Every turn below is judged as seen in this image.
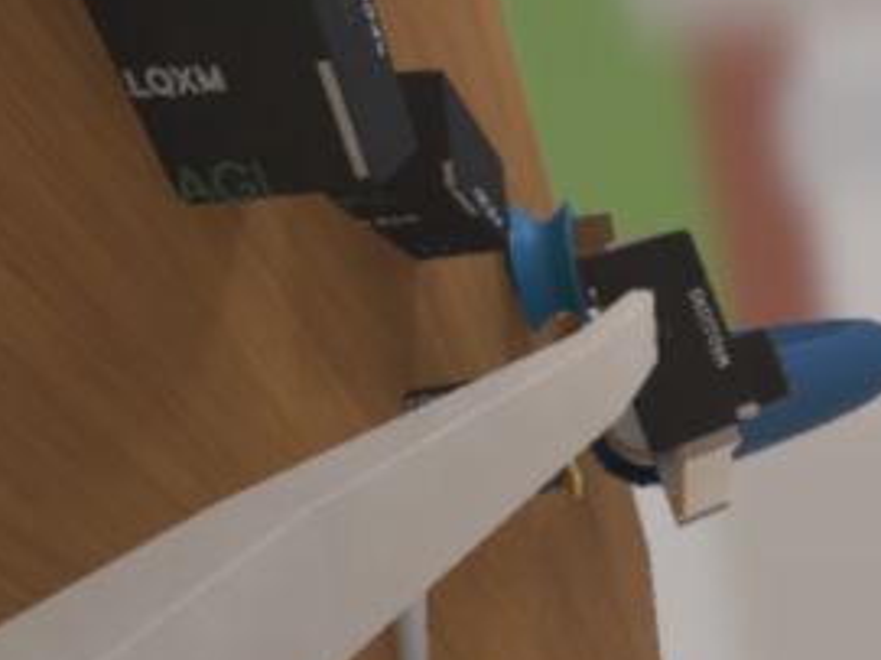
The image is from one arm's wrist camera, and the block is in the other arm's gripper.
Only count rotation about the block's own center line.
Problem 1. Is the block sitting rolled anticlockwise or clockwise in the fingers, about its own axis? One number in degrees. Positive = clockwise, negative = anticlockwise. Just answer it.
0
